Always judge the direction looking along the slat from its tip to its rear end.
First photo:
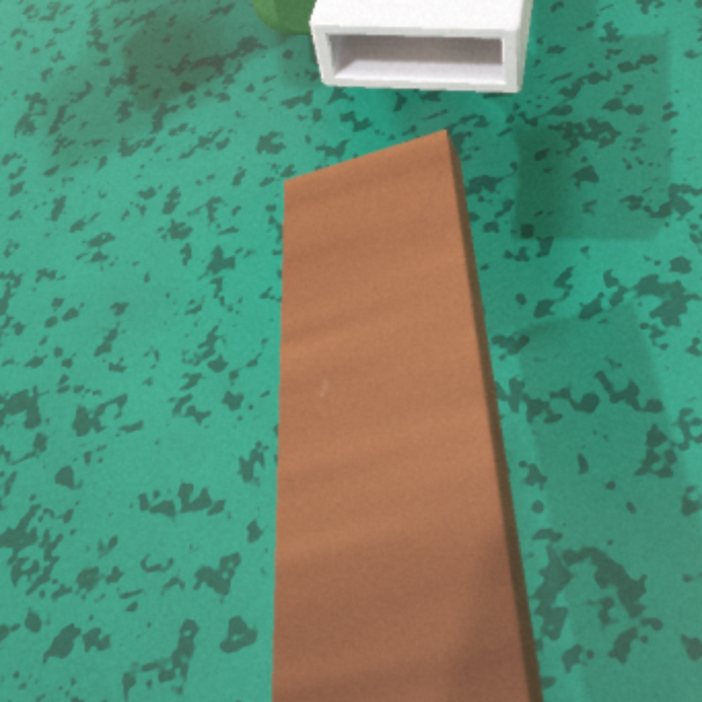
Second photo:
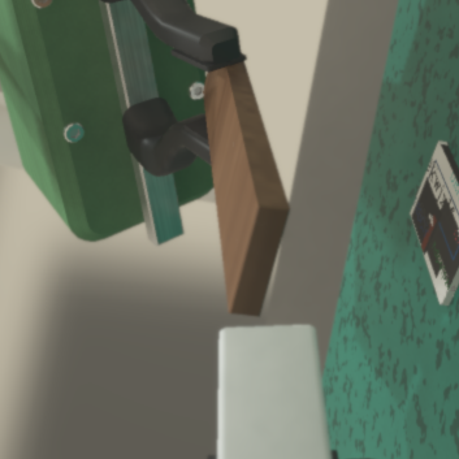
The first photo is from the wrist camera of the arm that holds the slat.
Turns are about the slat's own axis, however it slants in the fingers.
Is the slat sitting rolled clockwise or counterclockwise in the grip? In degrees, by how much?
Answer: Clockwise, 21°

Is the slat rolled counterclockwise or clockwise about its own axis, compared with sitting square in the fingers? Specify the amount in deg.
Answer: Clockwise, 21°
